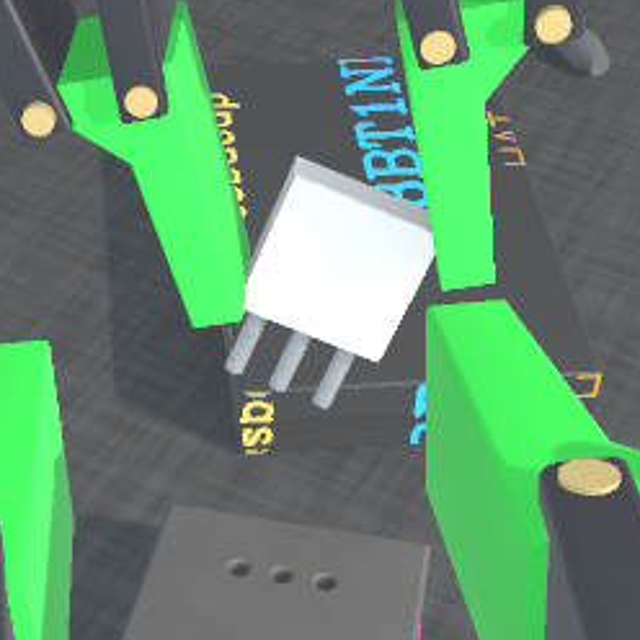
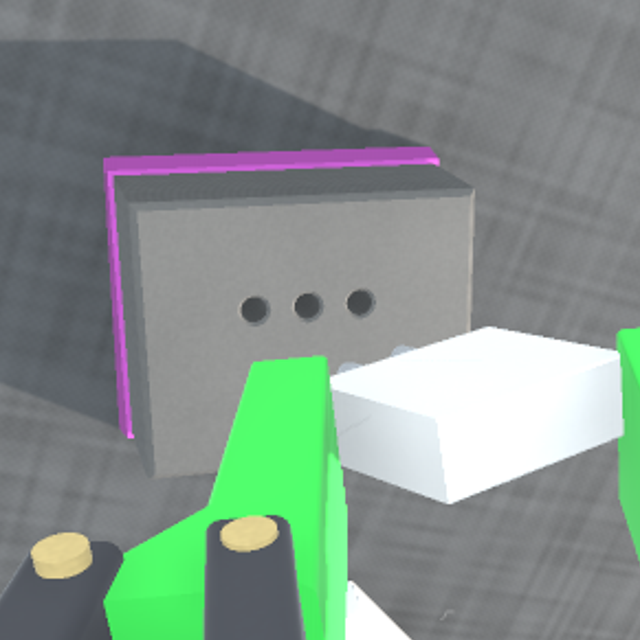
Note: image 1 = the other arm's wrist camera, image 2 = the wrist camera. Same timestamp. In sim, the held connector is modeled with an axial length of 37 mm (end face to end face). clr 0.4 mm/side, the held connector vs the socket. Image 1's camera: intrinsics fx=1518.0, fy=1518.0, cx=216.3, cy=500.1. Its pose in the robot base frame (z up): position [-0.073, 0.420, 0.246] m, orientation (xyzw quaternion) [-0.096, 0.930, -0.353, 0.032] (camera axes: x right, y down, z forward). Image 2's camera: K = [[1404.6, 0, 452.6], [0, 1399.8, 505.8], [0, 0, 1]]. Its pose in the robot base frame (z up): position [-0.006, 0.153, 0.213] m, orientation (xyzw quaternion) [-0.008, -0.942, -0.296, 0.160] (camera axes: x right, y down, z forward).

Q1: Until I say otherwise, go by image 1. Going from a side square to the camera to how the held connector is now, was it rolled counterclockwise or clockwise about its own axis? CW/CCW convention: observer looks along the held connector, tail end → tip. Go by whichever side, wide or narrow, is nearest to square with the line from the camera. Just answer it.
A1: Counterclockwise
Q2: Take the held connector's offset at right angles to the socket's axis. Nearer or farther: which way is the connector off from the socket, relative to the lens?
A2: Farther
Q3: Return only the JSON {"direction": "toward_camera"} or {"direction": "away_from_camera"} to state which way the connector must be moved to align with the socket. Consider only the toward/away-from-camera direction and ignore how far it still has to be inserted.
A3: {"direction": "toward_camera"}
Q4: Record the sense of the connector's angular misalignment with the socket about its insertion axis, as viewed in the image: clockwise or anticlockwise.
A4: anticlockwise
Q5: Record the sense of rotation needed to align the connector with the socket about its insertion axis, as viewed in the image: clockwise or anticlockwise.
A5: clockwise
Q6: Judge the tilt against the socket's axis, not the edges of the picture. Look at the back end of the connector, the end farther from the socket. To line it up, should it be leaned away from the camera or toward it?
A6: Toward it
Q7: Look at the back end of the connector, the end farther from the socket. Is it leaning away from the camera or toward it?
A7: Away
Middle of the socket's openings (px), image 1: (281, 574)
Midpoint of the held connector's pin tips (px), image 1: (277, 386)
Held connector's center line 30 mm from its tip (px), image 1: (351, 233)
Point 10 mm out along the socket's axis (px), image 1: (285, 532)
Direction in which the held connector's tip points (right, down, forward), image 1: [-0.37, 0.77, 0.52]
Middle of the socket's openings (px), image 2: (307, 307)
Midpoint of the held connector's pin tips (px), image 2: (347, 374)
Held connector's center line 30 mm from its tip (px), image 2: (500, 415)
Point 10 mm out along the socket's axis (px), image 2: (323, 326)
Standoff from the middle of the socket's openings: 3.90 cm
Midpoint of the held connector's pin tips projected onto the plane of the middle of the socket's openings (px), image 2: (280, 291)
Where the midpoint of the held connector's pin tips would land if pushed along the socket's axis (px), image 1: (262, 562)
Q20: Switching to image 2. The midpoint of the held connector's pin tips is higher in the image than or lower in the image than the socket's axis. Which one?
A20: Higher
